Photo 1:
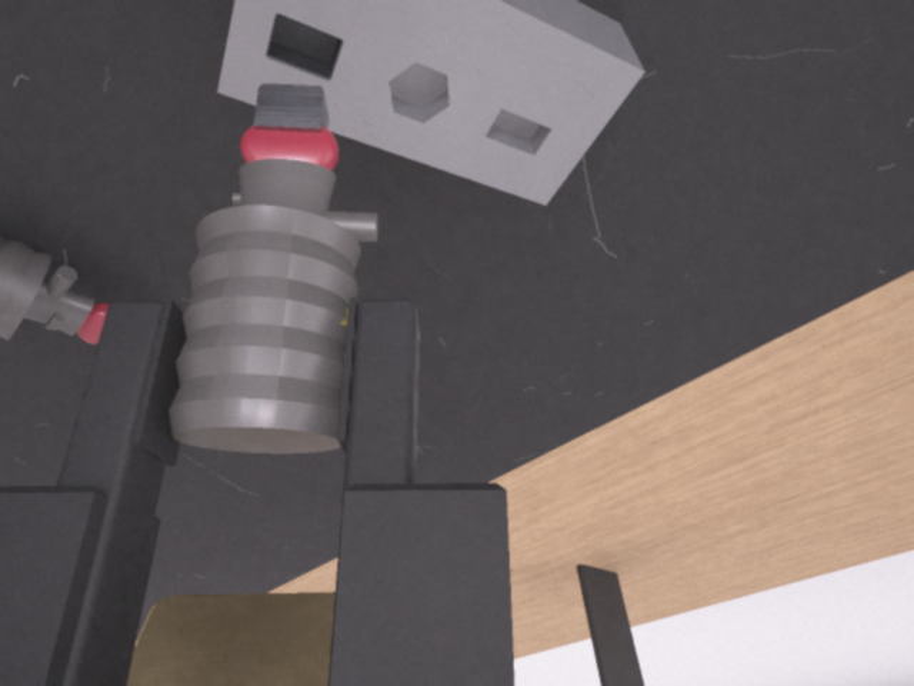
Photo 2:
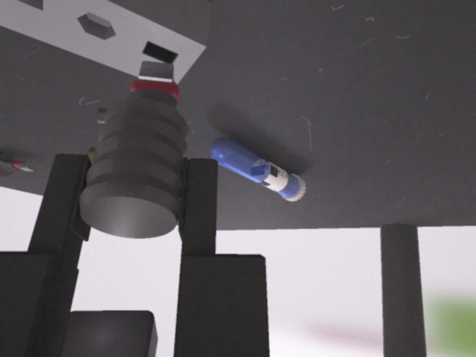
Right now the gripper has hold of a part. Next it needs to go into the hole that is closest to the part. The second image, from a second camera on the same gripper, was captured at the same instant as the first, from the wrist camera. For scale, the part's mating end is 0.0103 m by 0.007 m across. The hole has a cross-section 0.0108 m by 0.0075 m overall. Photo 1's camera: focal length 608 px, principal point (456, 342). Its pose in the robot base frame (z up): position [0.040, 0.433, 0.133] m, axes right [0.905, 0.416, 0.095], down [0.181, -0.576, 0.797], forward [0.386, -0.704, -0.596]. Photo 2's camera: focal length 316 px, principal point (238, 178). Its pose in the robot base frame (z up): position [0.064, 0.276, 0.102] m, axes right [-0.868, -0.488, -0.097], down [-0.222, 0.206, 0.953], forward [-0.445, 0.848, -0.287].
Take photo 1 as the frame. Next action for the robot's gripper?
Tilt the part's tail end 19 deg toward the camera, pivoting on its leading end. Turn it 23 deg clockwise, as seen from its tail end. Move the part 1 mm right and 4 mm toward the camera. Then push it straight in.

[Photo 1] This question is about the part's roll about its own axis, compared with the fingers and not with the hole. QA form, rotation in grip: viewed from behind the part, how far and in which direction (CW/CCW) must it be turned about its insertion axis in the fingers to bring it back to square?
4° CCW

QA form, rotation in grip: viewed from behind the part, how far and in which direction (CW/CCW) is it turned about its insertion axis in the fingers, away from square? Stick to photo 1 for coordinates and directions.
4° CW

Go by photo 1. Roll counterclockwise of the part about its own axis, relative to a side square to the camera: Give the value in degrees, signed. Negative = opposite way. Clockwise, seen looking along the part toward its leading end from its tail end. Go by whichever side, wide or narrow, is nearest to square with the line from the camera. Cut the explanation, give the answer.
14

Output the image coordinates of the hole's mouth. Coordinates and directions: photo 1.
(304, 48)

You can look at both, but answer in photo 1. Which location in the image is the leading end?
(295, 98)

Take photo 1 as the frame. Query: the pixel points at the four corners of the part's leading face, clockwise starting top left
(263, 83), (321, 86), (326, 112), (271, 109)

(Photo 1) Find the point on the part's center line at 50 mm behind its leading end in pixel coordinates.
(266, 390)

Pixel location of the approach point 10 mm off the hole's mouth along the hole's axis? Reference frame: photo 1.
(301, 80)

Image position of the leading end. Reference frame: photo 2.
(159, 70)

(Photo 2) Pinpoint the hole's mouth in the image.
(160, 53)

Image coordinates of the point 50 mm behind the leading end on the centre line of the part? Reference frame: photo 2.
(135, 194)

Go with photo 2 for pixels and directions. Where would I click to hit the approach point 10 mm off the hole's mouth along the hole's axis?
(155, 77)

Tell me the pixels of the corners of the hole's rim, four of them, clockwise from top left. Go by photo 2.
(148, 41), (178, 54), (171, 64), (142, 53)

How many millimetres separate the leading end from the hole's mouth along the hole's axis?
9 mm

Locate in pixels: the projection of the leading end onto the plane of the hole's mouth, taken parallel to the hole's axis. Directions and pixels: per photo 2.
(163, 47)

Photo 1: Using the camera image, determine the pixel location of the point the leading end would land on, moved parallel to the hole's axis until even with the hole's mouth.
(298, 68)
